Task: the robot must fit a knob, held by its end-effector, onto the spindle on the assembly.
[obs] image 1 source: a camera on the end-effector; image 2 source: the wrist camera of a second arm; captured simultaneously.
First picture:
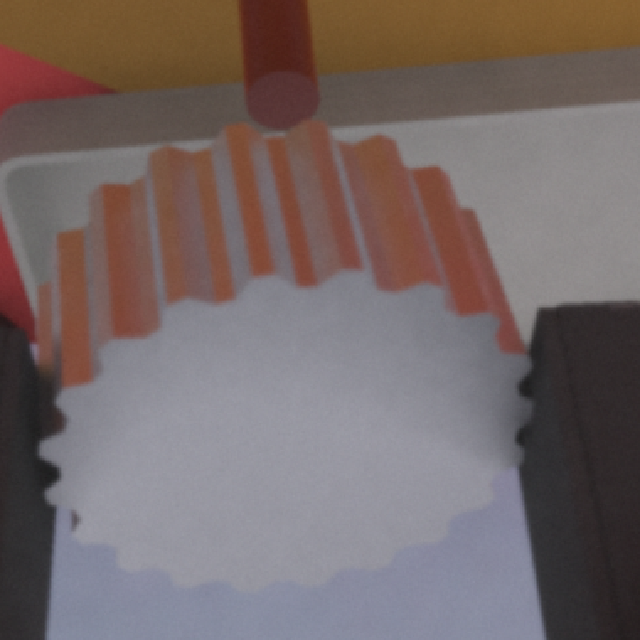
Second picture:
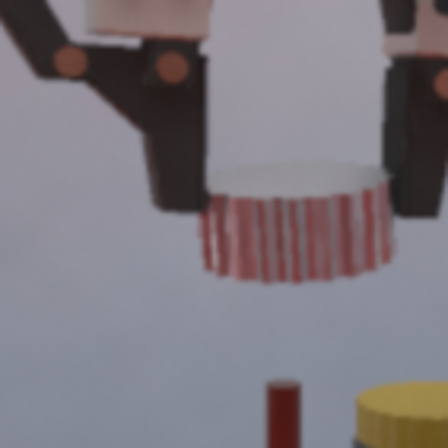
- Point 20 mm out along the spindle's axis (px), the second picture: (283, 270)
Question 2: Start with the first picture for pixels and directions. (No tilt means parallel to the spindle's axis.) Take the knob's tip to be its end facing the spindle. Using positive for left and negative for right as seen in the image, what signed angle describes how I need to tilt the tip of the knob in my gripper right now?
-5°
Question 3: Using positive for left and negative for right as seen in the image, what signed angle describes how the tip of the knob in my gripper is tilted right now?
5°
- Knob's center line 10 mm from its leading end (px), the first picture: (284, 408)
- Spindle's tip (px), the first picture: (282, 101)
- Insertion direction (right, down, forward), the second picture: [-0.04, 0.97, 0.23]
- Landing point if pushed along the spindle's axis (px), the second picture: (299, 382)
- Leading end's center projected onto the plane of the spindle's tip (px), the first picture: (250, 104)
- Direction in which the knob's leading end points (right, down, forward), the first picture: [-0.14, -0.74, 0.65]
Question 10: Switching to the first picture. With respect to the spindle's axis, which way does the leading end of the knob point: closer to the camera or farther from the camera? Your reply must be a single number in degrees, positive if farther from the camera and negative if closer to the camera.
+4
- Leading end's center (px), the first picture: (265, 304)
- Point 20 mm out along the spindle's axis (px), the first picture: (300, 281)
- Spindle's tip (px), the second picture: (283, 383)
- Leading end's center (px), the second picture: (299, 258)
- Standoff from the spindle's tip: 21.9 mm
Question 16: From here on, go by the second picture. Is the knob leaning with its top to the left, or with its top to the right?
Top to the left
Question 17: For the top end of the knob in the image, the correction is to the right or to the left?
right
